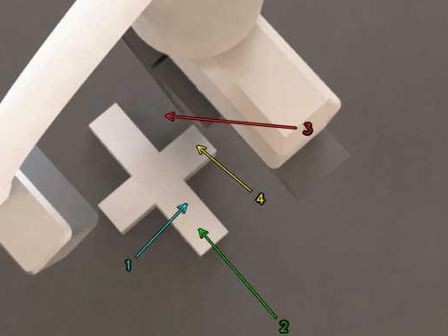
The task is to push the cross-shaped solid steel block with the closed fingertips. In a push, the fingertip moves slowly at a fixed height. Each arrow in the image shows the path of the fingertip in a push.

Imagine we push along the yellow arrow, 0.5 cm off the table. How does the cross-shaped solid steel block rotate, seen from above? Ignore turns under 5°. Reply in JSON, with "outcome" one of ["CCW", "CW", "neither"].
{"outcome": "CCW"}
